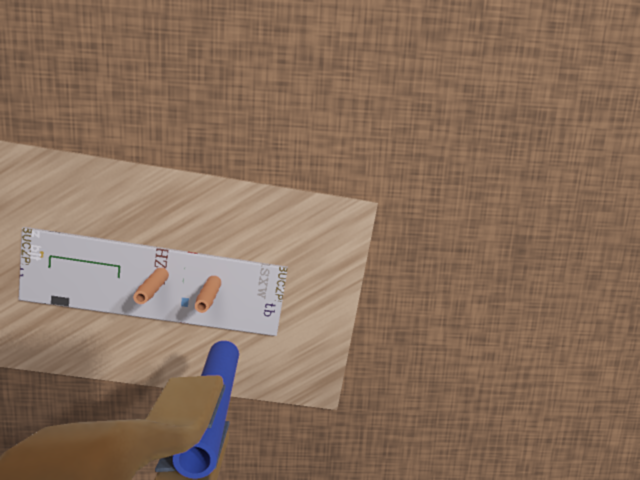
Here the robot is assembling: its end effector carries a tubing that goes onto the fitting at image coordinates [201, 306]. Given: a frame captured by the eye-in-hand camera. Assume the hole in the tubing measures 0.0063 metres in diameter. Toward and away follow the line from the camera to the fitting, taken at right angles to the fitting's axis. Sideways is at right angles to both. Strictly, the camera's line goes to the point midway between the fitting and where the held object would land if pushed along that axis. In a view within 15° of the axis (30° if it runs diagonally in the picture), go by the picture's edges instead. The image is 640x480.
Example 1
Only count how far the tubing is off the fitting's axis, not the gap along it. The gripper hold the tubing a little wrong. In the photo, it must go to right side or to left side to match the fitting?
Left side
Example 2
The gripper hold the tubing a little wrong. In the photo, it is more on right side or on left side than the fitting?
Right side
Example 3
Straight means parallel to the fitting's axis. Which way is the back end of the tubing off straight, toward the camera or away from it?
Away from the camera, by 2°.
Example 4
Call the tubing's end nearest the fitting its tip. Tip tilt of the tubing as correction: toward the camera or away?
As correction, the tip should be tilted 2° away from the camera.
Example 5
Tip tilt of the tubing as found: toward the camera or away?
As found, the tip is tilted 2° toward the camera.
